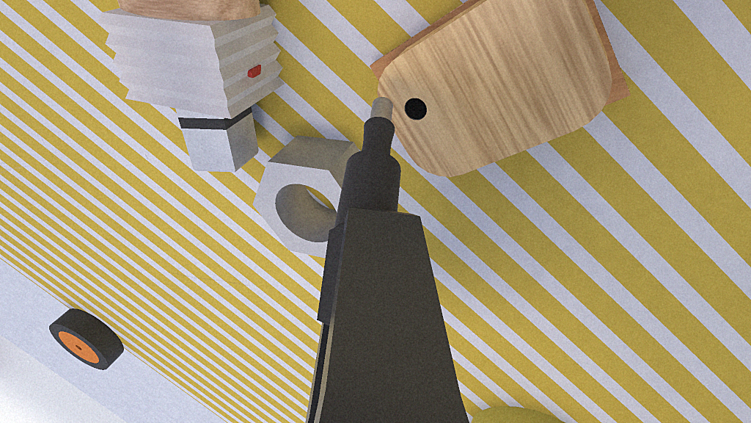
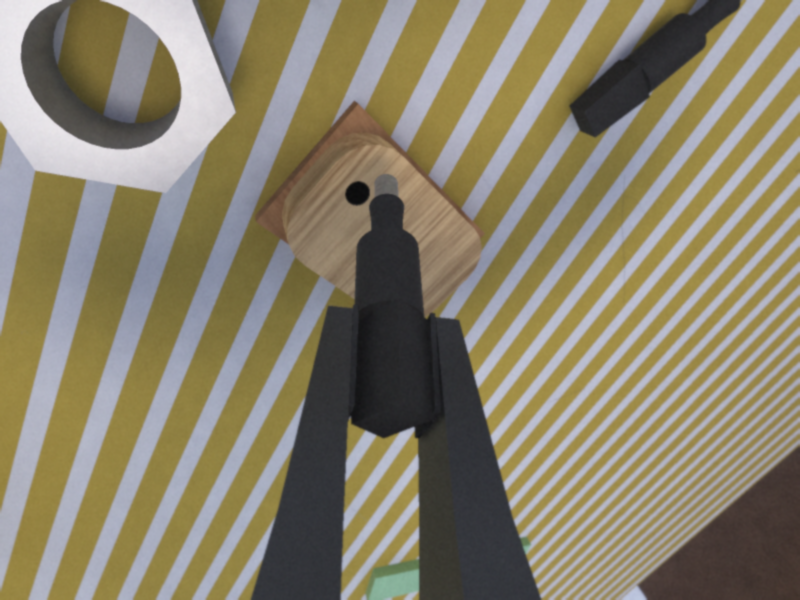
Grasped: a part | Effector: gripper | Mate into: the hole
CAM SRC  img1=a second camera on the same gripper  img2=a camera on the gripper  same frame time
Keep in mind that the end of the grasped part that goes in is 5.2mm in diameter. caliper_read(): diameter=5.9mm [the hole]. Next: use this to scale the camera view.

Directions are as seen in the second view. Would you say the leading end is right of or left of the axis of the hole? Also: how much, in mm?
4 mm right
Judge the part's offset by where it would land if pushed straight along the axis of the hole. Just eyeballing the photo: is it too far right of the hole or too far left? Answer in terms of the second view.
It's too far right.
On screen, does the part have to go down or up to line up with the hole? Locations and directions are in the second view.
Down
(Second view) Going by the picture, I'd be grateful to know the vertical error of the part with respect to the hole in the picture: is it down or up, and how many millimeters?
Up, 6 mm
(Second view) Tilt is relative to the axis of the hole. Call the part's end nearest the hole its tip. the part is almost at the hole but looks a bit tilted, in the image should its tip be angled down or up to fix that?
its tip should be angled down.
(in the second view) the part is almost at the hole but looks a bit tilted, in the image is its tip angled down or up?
its tip is angled up.
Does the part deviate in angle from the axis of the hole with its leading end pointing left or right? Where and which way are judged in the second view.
right
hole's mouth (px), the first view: (415, 109)
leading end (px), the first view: (382, 104)
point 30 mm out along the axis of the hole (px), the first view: (377, 162)
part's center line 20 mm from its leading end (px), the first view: (374, 165)
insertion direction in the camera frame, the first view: [0.35, -0.57, 0.75]
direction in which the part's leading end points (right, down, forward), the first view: [0.10, -0.81, 0.57]
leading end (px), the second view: (386, 183)
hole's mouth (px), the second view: (357, 193)
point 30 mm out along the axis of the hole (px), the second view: (394, 249)
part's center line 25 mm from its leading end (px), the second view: (387, 264)
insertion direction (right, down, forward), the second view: [-0.30, -0.54, 0.79]
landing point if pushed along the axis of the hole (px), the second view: (372, 167)
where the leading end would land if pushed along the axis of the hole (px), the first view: (396, 89)
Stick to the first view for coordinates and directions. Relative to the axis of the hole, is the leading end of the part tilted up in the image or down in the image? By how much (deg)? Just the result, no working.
18 deg up
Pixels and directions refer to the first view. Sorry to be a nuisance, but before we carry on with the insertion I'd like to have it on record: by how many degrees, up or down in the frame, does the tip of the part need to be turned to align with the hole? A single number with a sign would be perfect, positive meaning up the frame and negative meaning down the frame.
-18°
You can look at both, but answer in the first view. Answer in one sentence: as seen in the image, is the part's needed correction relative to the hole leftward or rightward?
Its needed correction is rightward.
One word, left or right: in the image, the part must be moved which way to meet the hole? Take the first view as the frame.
right
